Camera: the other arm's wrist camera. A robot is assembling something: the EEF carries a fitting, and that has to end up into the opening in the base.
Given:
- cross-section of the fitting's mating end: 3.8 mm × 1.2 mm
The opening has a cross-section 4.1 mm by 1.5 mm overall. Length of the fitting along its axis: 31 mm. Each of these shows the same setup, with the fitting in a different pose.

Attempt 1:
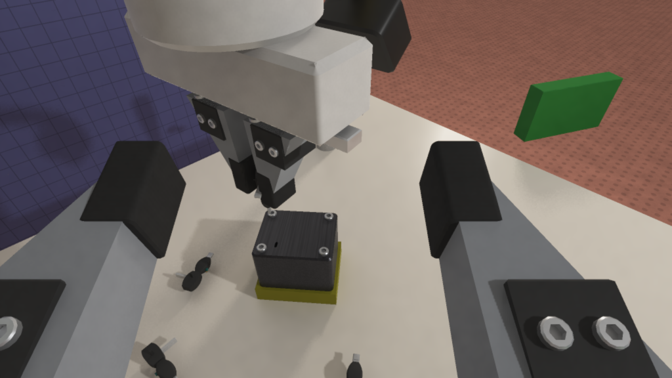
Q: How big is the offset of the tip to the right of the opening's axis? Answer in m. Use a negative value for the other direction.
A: 0.000
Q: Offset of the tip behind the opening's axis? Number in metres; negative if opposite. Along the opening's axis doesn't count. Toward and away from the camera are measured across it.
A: 0.000
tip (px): (269, 211)
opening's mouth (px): (275, 244)

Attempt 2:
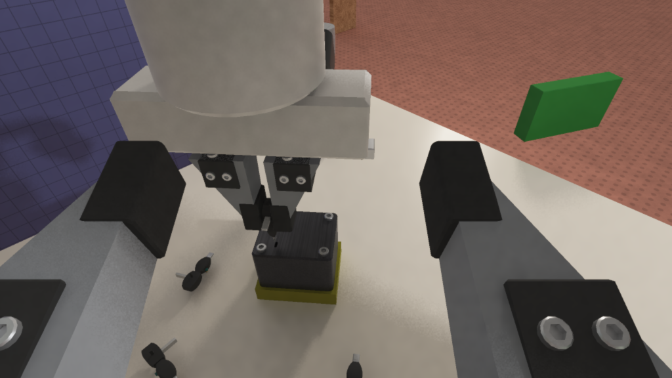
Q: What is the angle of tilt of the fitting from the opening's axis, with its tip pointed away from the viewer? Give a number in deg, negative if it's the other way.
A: 0
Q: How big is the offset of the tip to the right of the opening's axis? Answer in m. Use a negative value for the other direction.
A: 0.000
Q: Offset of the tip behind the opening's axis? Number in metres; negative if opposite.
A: 0.000
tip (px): (275, 239)
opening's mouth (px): (275, 244)

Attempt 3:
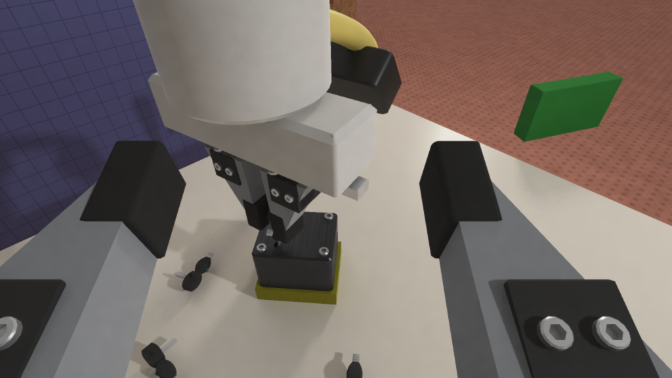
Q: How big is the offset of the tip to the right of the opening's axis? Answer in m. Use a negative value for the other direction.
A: +0.002
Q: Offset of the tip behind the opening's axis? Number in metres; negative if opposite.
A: -0.001
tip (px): (279, 243)
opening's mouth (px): (275, 244)

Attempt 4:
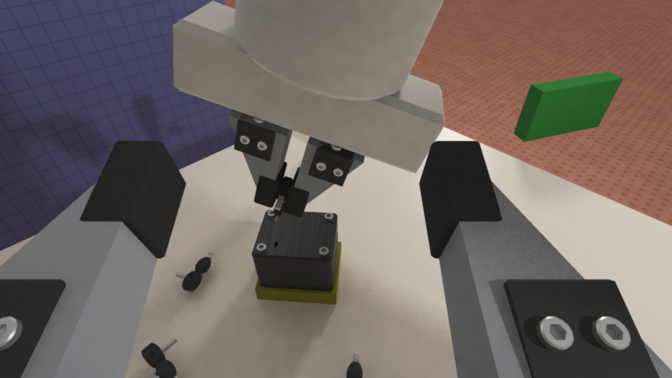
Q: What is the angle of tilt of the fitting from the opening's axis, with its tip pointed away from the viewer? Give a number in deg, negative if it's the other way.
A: +7
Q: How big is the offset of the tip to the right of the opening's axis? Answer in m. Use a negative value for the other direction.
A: +0.003
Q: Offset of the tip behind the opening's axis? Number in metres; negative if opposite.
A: +0.001
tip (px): (276, 219)
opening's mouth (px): (275, 244)

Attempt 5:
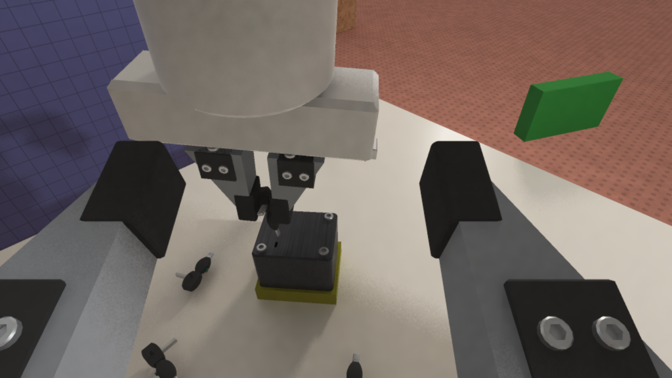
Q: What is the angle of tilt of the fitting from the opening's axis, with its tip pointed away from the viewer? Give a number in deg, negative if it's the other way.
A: -15
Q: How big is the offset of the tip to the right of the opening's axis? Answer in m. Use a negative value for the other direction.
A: +0.003
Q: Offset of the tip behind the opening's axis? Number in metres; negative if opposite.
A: -0.001
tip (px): (278, 234)
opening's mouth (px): (275, 244)

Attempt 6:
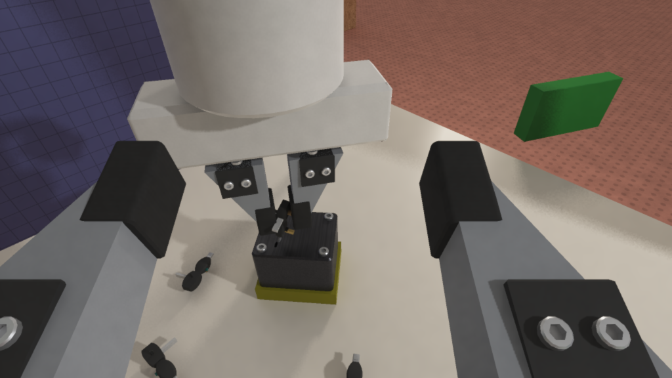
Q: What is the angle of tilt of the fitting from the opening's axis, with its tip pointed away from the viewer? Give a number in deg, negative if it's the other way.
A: +4
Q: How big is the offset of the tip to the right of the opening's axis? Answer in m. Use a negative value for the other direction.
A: +0.003
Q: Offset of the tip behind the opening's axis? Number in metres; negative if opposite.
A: 0.000
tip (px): (279, 240)
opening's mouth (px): (275, 244)

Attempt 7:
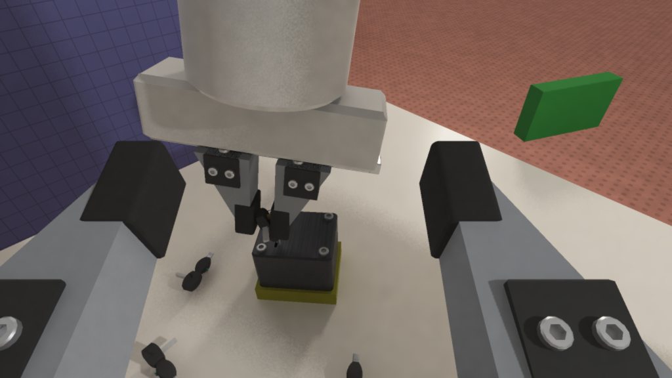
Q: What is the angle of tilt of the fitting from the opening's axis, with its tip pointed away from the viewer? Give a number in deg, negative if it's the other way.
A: +5
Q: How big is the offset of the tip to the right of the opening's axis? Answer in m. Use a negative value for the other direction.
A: +0.002
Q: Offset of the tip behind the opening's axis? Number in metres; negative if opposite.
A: -0.001
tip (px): (279, 242)
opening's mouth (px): (275, 244)

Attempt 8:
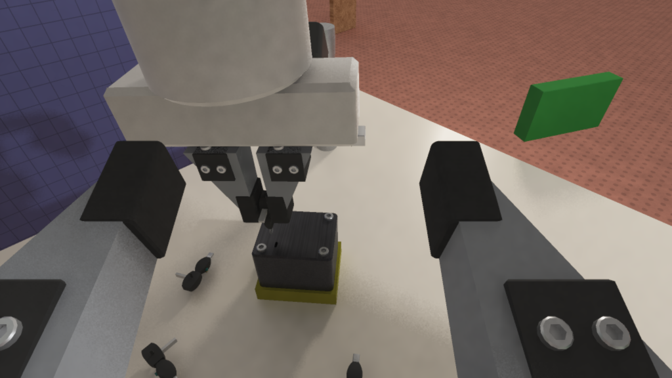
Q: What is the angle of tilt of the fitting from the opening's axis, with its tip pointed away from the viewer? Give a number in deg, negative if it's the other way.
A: +1
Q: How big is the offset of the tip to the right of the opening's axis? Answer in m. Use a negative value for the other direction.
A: -0.001
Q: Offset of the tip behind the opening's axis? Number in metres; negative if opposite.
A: +0.005
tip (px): (271, 232)
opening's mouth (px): (275, 244)
